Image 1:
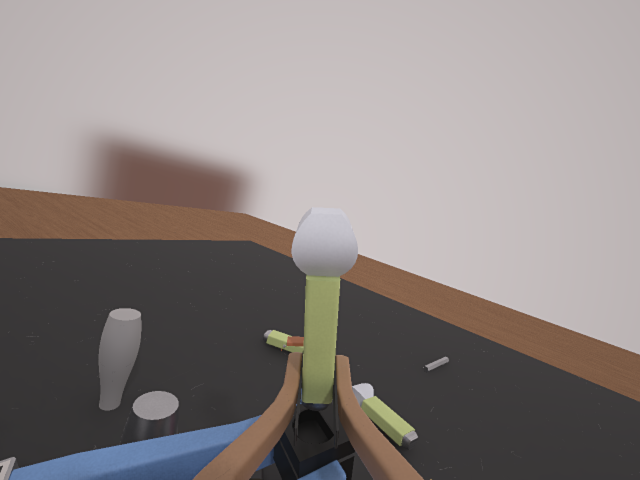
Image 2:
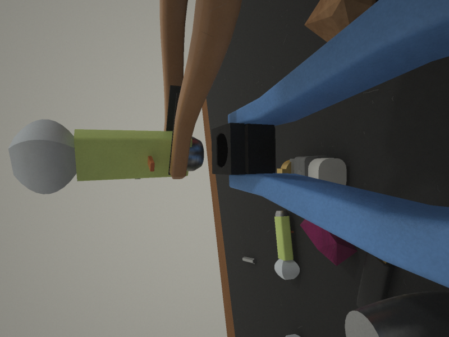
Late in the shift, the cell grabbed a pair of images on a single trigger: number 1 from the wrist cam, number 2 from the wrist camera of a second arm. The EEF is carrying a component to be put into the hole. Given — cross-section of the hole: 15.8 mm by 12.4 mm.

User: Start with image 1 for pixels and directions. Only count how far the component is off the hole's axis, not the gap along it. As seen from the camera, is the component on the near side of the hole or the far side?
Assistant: far
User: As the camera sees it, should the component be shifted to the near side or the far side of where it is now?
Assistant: the near side
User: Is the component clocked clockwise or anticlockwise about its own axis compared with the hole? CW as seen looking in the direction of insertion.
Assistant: Clockwise
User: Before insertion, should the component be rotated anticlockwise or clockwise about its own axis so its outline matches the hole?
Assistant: Anticlockwise
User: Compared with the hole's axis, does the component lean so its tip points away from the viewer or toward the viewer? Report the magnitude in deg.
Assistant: 0.0 deg
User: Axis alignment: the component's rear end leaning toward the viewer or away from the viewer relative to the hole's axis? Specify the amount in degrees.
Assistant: 0.0 deg
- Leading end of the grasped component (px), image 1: (316, 397)
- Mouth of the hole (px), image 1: (314, 424)
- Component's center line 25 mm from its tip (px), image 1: (319, 337)
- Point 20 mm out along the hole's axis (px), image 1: (318, 378)
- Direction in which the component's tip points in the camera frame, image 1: [-0.05, 0.96, 0.27]
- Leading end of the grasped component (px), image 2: (199, 153)
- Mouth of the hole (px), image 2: (220, 150)
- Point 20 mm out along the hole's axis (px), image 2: (178, 150)
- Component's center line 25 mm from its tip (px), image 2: (142, 154)
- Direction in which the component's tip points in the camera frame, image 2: [0.91, -0.04, 0.42]
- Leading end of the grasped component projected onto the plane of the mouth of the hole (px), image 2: (219, 153)
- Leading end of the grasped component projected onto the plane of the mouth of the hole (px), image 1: (314, 420)
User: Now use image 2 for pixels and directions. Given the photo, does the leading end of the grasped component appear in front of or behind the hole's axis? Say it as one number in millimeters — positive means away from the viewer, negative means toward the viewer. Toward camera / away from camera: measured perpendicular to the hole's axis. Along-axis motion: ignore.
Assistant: +0.9
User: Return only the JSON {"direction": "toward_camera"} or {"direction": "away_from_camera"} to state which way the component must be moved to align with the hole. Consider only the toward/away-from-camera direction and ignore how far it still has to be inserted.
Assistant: {"direction": "toward_camera"}
